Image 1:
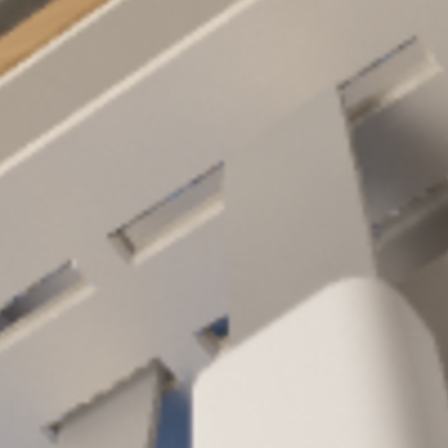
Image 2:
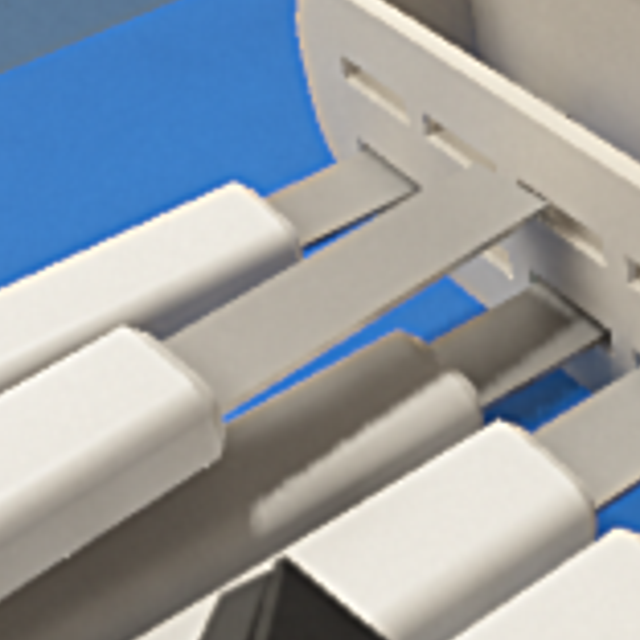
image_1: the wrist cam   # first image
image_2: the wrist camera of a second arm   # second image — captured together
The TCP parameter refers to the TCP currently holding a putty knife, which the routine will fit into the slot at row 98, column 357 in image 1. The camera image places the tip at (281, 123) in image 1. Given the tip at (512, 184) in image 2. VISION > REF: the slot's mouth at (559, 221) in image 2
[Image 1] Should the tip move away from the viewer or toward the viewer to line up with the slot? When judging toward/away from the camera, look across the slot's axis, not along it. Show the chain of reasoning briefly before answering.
Image 1: tip at (281, 123), slot at (357, 98)
Image 2: tip at (512, 184), slot at (559, 221)
Let g be the gap along the axis, d the offset away from image 1's camera, and s the offset to the right in image 1
s ≈ -8.3 mm
In image 1 it looks 2.5 mm out along the axis: 0.43 g + 0.9 d + 0.05 s = 2.5
In image 2 it looks 3.3 mm out along the axis: 0.9 g + 0.43 d - 0.08 s = 3.3
Solving: g = 1.8 mm, d = 2.4 mm
So: toward

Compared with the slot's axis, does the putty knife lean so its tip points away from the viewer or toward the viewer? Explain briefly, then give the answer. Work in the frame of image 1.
If it were straight, the putty knife would be seen about 26° from end-on
It's seen about 23° from end-on
Its rear end leans 26 - 23 = 3° toward the viewer, so its tip points away from the viewer
So: away

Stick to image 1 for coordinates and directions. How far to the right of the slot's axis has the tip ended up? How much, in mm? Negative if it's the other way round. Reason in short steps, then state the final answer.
Tip at (281, 123), slot at (357, 98)
Gap along the axis ≈ 1.7 mm
Pushed straight in, it lands at (281, 116)
Its miss has a component of 74.9 px to the left
Scale that way ≈ 9.02 px/mm
Offset = 74.9 / 9.02 = 8.3 mm
So: -8.3
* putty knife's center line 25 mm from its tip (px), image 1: (293, 221)
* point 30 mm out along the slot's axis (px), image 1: (359, 233)
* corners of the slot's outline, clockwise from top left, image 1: (283, 129), (415, 44), (431, 67), (301, 151)
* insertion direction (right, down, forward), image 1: [-0.02, -0.59, 0.80]
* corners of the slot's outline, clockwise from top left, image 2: (520, 185), (598, 240), (600, 259), (522, 203)
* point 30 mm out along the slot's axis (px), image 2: (374, 320)
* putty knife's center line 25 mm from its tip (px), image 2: (370, 270)
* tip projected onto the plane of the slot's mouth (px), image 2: (522, 178)
